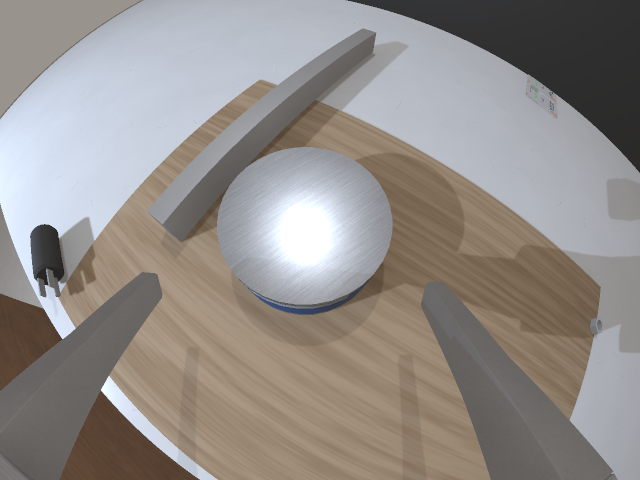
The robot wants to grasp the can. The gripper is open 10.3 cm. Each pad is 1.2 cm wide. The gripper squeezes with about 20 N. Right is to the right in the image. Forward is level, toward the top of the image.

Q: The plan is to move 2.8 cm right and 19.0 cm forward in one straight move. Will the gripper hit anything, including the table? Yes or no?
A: No

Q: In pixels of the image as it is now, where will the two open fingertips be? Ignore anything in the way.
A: (274, 37) and (404, 45)
